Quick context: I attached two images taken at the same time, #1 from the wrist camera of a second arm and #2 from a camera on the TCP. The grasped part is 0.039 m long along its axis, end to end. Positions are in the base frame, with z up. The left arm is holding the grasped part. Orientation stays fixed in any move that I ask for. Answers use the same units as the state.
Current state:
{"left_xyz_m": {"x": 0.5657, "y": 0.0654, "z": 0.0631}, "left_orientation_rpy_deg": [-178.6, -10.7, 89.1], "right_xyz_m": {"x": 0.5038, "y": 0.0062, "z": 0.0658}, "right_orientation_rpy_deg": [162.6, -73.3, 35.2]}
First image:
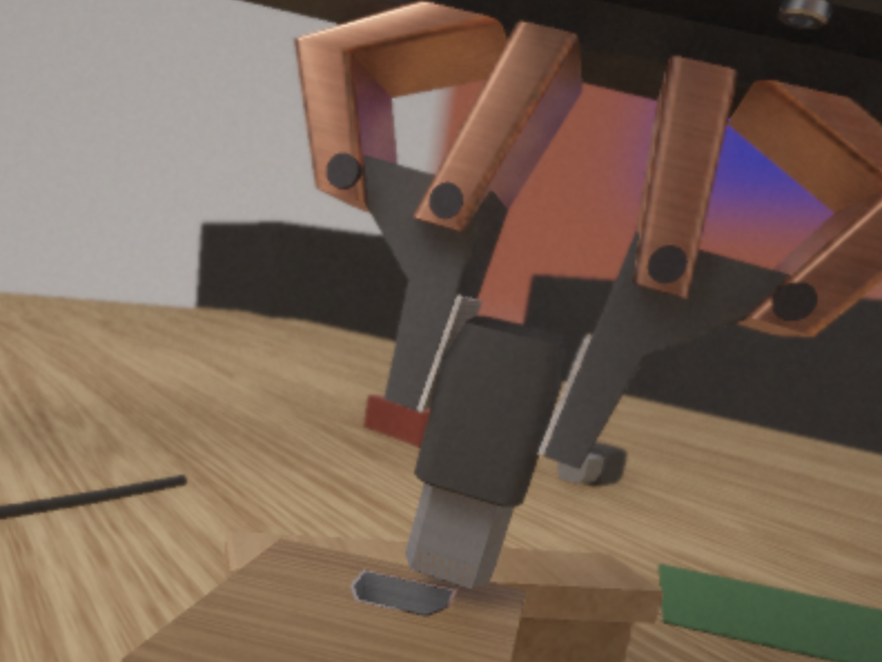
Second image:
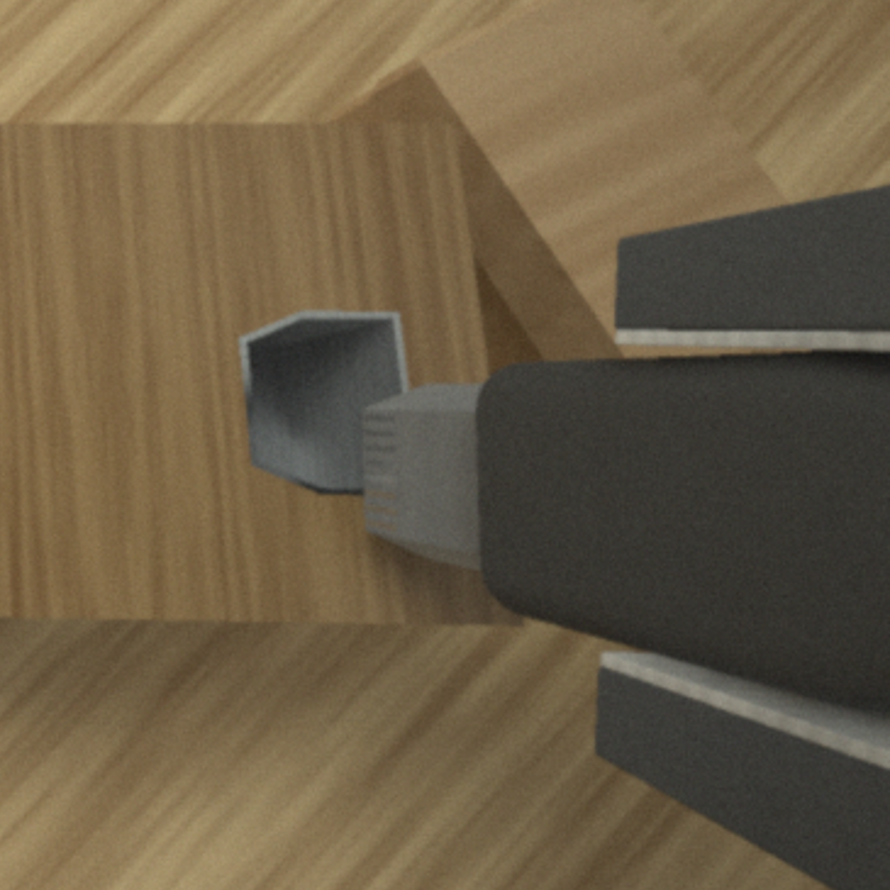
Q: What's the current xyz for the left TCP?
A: {"x": 0.5657, "y": 0.0654, "z": 0.0631}
